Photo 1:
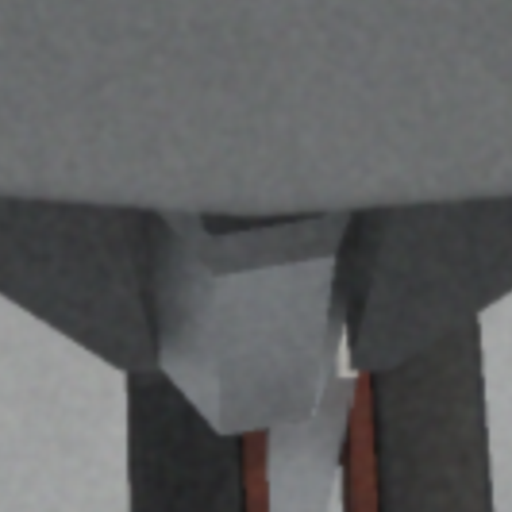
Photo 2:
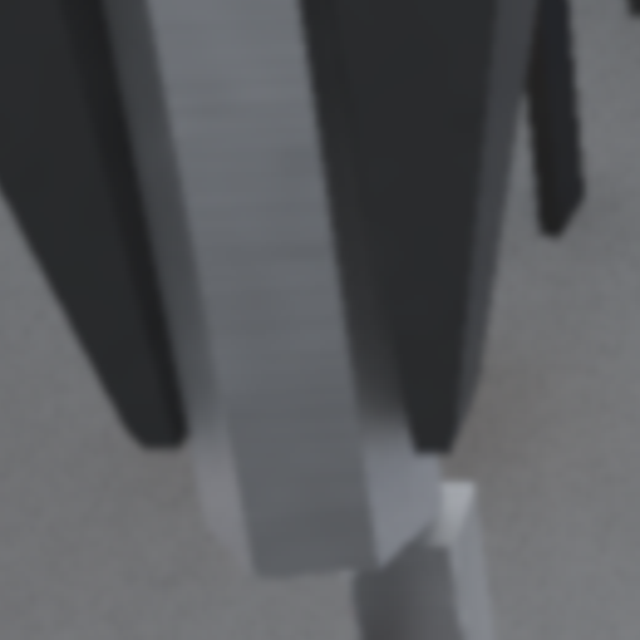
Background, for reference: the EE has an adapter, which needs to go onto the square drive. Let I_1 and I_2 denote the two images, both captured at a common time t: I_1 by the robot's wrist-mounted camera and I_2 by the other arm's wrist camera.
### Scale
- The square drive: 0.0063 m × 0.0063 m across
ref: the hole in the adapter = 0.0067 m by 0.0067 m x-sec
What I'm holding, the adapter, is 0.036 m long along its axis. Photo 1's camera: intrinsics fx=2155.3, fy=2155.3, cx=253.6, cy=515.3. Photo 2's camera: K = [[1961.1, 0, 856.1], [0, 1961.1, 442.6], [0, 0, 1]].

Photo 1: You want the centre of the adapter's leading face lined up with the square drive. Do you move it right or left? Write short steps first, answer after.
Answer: Leading end at (252, 351), square drive at (312, 333)
Gap along the axis ≈ 0.4 mm
Pushed straight on, it lands at (252, 353)
Its miss has a component of 60.5 px left
Scale that way ≈ 14.4 px/mm
Offset = 60.5 / 14.4 = 4.2 mm
Answer: Right
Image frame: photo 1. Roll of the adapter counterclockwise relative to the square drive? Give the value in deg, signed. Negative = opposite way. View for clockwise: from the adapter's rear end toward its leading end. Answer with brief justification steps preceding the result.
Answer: Across its leading end, its midline runs from (166, 366) to (337, 337)
Matched to the square drive, that would run from (165, 351) to (339, 352)
So it's rolled about 10° counterclockwise
Answer: 10
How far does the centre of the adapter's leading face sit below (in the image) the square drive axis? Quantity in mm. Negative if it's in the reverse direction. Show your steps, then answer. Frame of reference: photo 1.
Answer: Leading end at (252, 351), square drive at (312, 333)
Gap along the axis ≈ 0.4 mm
Pushed straight on, it lands at (252, 353)
Its miss has a component of 20.2 px toward the bottom of the picture
Scale that way ≈ 14.01 px/mm
Offset = 20.2 / 14.01 = 1.4 mm
Answer: 1.4
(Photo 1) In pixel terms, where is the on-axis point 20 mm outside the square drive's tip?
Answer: (322, 250)
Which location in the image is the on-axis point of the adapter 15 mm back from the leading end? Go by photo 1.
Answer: (253, 286)
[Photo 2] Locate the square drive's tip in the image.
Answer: (408, 512)
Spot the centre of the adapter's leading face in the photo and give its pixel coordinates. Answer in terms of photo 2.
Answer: (326, 521)
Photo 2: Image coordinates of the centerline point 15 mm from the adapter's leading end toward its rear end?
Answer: (288, 276)
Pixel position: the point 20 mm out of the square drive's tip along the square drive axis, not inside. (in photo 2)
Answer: (360, 187)
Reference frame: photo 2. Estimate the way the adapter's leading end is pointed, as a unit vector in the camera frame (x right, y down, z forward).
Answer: [-0.01, 0.86, 0.51]
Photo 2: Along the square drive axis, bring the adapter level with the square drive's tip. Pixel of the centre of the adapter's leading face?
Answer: (327, 526)
